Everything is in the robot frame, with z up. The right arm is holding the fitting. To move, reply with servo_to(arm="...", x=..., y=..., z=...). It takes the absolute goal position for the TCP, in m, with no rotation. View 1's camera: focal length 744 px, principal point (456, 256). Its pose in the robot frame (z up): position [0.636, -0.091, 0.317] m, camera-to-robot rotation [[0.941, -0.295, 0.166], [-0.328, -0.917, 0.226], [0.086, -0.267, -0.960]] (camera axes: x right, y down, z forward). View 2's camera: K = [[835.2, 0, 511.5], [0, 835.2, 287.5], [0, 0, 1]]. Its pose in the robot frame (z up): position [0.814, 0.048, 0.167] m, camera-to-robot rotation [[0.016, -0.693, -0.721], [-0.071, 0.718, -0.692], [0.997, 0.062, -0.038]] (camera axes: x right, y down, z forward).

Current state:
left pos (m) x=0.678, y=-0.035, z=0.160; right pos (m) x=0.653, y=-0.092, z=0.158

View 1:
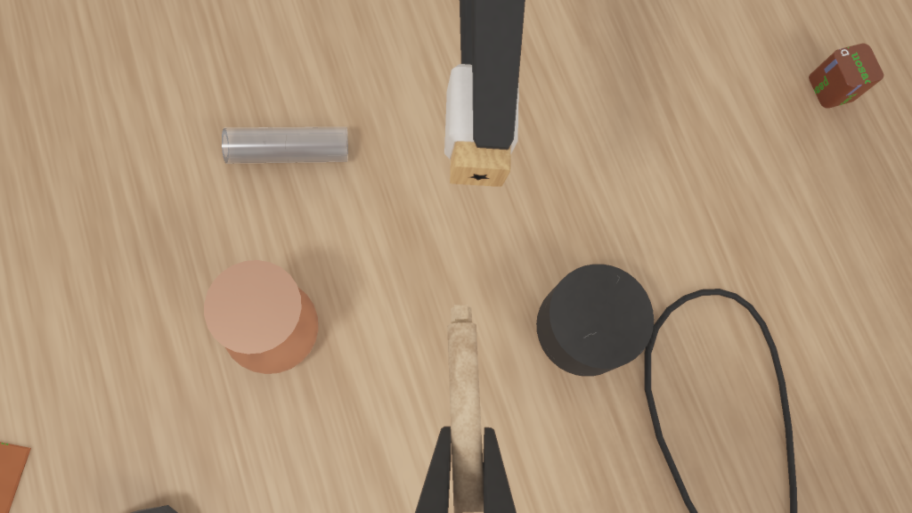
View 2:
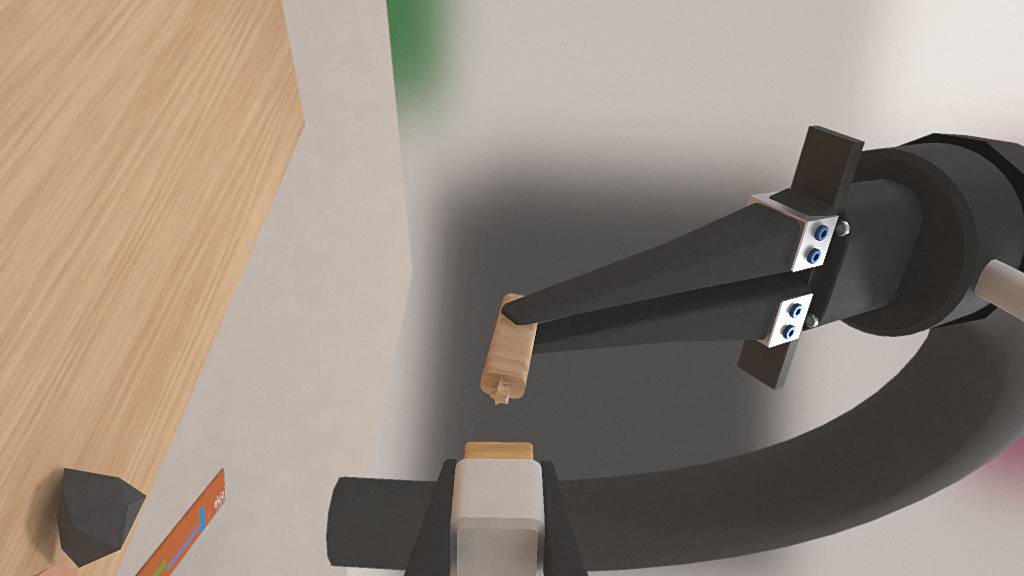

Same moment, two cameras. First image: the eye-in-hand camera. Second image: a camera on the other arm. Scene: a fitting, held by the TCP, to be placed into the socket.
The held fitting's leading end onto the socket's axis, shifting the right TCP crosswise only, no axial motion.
servo_to(arm="right", x=0.656, y=-0.093, z=0.158)
